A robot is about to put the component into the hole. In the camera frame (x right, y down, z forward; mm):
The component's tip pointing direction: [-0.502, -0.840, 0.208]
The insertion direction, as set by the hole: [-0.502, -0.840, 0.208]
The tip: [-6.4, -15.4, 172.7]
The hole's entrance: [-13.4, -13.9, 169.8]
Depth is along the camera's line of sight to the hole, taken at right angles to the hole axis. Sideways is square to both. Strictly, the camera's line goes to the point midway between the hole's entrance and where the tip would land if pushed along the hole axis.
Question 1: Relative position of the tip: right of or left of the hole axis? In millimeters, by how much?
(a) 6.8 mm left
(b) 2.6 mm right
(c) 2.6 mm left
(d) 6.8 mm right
d
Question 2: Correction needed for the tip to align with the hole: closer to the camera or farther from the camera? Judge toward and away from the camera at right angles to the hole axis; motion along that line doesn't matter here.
Closer
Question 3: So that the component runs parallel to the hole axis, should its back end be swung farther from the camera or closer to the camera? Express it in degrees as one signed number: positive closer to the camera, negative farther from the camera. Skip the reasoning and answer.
0
